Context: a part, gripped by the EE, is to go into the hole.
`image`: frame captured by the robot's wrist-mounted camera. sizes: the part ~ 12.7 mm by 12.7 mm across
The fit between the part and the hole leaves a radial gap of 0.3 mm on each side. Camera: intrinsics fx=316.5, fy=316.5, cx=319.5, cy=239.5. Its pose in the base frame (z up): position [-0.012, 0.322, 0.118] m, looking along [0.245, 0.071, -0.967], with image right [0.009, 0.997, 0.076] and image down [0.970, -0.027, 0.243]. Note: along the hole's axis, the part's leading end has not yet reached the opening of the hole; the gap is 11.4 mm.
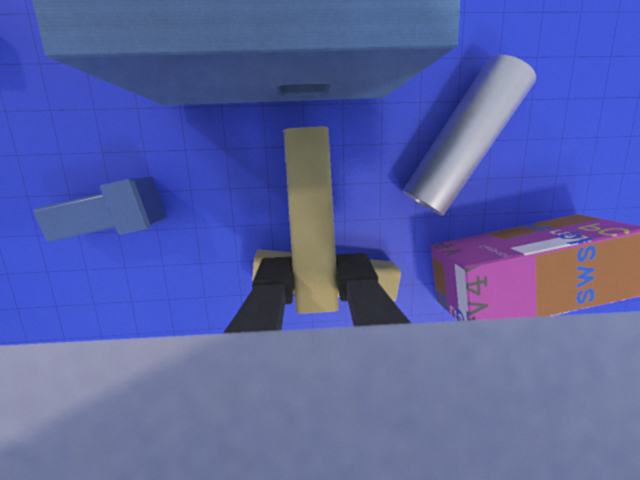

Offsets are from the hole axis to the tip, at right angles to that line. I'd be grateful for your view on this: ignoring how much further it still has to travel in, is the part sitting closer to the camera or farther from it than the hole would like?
farther

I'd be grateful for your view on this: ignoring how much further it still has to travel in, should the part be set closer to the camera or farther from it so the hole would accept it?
closer

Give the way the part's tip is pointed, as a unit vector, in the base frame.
[-0.98, -0.04, -0.19]

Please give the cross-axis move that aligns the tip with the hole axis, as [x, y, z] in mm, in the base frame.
[0.0, -0.2, 2.6]

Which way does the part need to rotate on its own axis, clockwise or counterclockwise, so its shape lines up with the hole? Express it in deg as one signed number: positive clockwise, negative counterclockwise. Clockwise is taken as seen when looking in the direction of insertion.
3

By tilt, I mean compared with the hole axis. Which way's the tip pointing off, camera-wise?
Away from the camera.

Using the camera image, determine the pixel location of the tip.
(306, 133)

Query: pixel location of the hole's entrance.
(303, 90)

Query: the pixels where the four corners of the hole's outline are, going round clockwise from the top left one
(278, 85), (329, 84), (325, 94), (280, 95)

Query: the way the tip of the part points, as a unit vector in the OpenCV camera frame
[-0.06, -1.00, -0.06]

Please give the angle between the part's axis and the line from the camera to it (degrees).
75

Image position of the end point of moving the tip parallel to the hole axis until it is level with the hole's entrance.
(304, 92)
